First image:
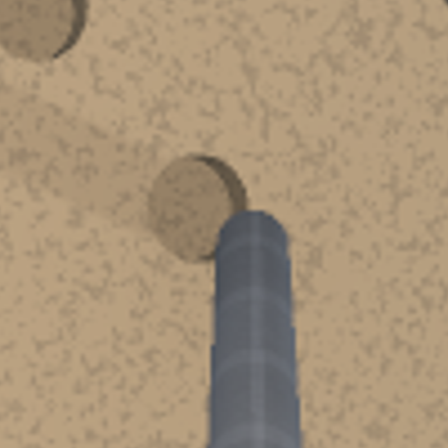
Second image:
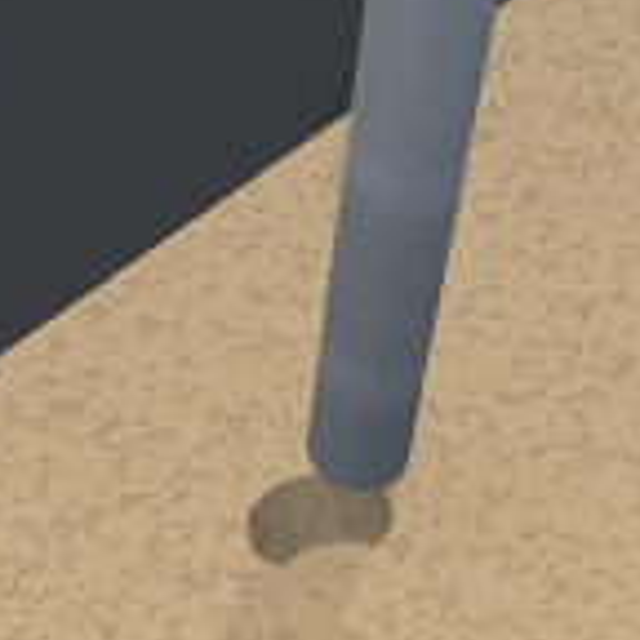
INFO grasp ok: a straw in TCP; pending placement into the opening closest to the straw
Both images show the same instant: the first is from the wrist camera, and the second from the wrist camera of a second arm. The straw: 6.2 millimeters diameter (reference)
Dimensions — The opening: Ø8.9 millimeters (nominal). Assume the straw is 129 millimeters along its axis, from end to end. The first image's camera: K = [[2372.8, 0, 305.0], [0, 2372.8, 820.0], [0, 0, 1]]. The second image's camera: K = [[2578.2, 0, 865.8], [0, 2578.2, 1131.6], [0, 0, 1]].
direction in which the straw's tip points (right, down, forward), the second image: [-0.27, 0.36, 0.89]
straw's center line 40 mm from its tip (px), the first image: (254, 388)
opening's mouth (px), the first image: (198, 208)
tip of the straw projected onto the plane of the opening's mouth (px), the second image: (361, 465)
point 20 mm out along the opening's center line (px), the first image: (268, 207)
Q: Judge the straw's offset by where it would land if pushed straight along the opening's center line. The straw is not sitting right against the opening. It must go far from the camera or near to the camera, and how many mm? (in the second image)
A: Near to the camera, by 4.2 mm.
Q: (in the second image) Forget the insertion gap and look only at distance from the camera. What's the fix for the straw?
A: Move it toward the camera.
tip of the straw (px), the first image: (252, 246)
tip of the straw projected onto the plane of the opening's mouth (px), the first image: (248, 246)
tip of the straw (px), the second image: (357, 449)
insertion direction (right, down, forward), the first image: [-0.31, -0.23, 0.92]
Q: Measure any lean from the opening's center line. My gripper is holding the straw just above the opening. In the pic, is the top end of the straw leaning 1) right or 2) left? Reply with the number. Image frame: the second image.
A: 1
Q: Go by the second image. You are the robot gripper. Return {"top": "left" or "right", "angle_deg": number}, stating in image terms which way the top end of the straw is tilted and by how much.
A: {"top": "right", "angle_deg": 13}
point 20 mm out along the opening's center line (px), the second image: (249, 236)
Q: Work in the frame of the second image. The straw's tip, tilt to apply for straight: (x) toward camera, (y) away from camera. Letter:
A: x
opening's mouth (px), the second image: (319, 520)
